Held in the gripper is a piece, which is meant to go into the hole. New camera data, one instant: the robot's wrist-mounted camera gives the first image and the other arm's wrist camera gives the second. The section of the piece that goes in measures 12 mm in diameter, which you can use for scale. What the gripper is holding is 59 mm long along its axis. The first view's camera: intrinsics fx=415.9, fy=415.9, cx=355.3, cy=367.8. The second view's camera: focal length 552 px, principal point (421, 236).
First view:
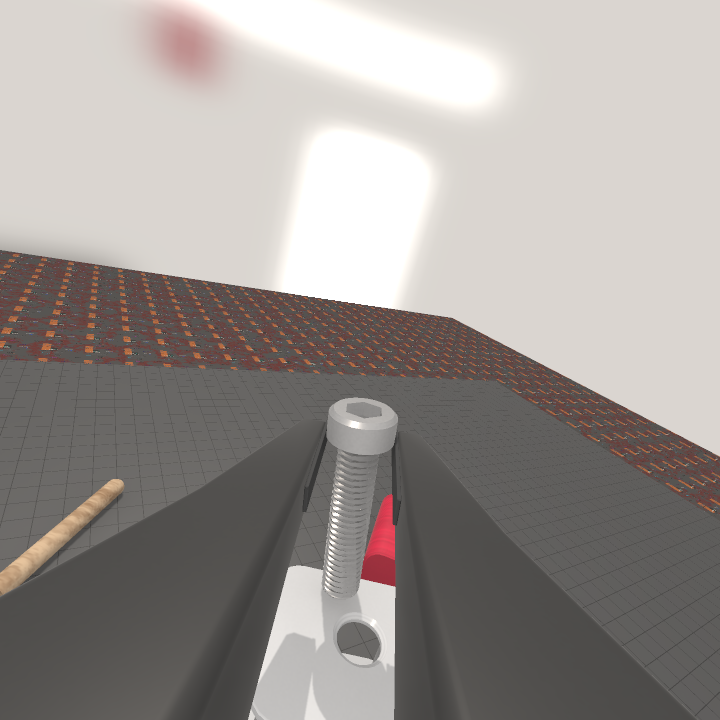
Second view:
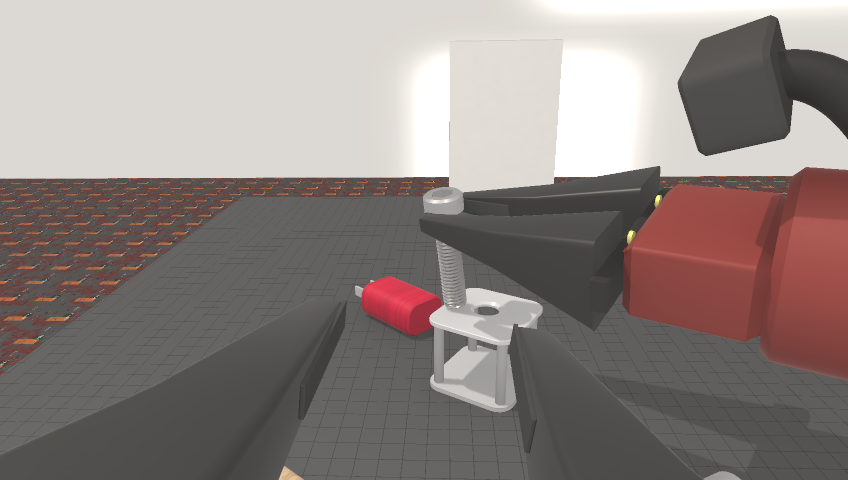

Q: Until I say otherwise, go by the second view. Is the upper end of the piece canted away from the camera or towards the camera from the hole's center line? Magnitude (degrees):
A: 6 degrees towards
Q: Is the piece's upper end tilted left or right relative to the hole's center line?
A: Left
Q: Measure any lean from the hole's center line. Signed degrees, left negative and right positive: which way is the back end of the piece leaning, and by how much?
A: -6°
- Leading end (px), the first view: (340, 584)
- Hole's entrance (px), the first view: (360, 638)
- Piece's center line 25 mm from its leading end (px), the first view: (349, 517)
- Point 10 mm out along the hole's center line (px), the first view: (370, 613)
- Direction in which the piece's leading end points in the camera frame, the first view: [-0.12, 0.94, 0.31]
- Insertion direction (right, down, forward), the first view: [-0.26, 0.90, 0.34]
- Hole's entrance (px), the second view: (486, 308)
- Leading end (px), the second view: (455, 302)
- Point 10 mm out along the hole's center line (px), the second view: (486, 290)
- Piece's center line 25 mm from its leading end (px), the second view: (450, 259)
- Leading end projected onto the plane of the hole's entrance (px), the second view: (455, 307)
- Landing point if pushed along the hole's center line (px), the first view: (338, 590)
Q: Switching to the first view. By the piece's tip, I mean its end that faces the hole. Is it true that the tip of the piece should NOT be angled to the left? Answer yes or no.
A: no
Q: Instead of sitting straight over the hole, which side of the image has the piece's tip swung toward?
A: Right
